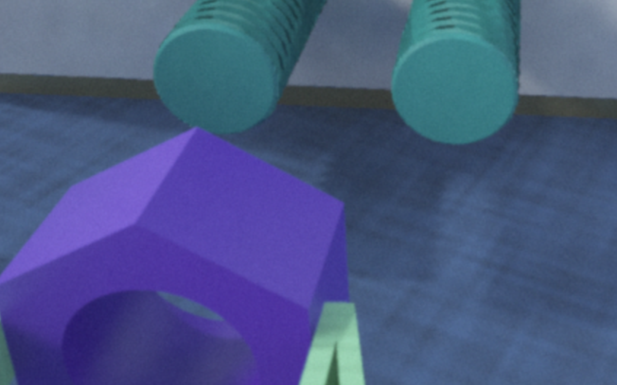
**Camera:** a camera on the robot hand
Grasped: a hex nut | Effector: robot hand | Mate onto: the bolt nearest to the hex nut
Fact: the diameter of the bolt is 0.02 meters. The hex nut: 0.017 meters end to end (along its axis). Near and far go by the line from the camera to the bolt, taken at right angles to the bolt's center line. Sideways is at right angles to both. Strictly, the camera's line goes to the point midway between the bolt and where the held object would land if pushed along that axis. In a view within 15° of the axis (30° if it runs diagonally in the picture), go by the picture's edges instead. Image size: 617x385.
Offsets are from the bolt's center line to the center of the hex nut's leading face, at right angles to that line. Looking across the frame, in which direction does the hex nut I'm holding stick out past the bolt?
To the right.
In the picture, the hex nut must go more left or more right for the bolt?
More left
